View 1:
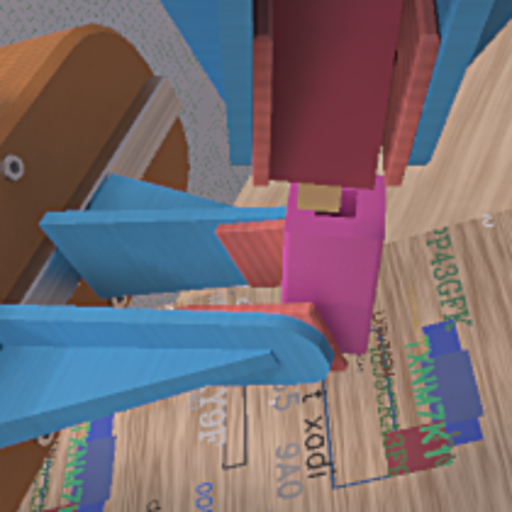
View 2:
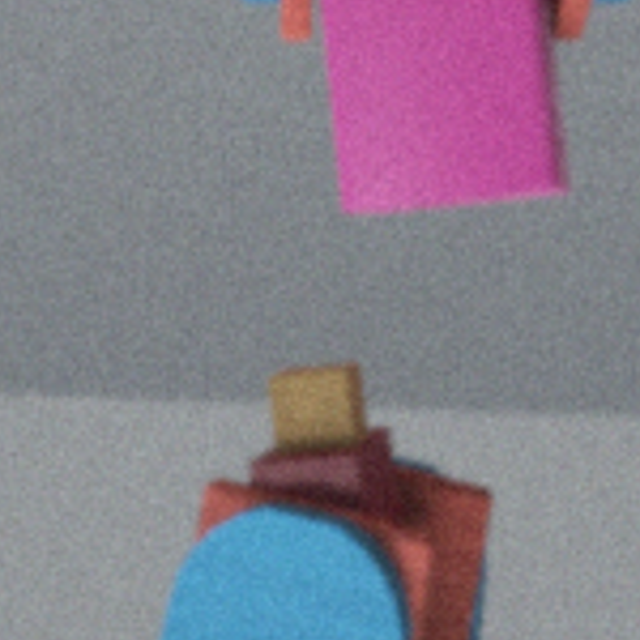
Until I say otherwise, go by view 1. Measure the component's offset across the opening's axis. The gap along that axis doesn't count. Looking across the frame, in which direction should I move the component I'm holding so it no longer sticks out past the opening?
To the right.
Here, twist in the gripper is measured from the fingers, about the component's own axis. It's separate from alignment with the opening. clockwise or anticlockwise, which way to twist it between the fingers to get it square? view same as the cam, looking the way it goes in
anticlockwise
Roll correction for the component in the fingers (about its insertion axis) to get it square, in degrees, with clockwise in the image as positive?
-7°
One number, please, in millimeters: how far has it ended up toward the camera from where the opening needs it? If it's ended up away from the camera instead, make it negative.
+10.2 mm
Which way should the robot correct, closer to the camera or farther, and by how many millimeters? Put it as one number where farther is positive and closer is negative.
+10.2 mm
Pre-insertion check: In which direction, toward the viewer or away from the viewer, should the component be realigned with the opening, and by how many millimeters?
Away from the viewer, 10.2 mm
